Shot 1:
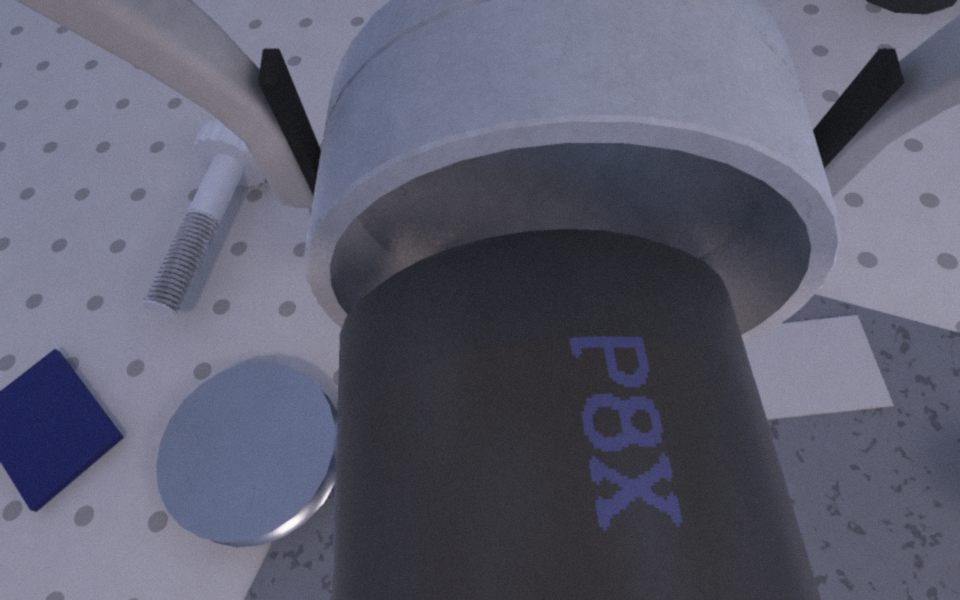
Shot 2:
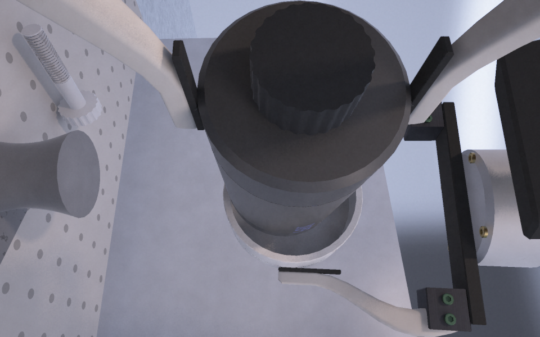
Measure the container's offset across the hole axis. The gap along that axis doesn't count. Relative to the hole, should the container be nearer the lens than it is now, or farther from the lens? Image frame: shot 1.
Nearer
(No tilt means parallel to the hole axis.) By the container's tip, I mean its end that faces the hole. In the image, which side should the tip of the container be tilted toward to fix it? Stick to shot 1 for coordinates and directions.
Right
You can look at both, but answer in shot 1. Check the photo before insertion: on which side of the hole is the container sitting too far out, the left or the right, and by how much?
The left, 4.2 mm
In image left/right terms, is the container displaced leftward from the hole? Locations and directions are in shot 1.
Yes
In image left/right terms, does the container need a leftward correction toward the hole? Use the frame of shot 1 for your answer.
No
